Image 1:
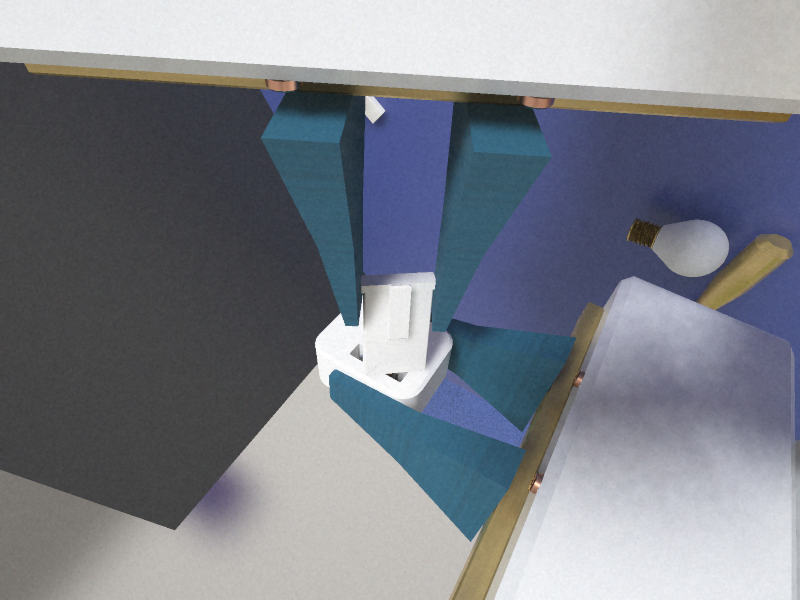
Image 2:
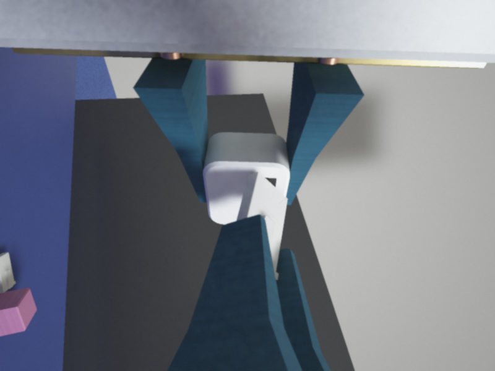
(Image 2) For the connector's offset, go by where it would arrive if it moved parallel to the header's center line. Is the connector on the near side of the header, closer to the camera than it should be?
Yes
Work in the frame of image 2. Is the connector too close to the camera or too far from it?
Too close
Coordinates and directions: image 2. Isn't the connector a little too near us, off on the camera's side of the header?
Yes
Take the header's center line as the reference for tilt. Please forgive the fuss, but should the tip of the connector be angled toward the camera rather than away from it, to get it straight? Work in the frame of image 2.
No
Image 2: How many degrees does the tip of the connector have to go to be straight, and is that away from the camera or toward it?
6.0°, away from the camera
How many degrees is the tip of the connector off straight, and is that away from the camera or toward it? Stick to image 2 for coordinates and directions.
6.0°, toward the camera
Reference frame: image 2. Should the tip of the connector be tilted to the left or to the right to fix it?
The tip should be tilted to the left.
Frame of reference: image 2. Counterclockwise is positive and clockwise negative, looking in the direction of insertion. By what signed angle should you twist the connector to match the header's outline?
-41.3°
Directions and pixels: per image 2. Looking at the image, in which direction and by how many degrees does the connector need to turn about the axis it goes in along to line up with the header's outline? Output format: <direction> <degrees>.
clockwise 41.3
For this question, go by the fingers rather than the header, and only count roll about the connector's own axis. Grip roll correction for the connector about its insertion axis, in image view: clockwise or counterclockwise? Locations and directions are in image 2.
clockwise
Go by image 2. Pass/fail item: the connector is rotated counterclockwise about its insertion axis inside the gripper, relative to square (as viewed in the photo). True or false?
True
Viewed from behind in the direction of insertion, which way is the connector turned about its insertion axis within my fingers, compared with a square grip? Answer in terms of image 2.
Anticlockwise
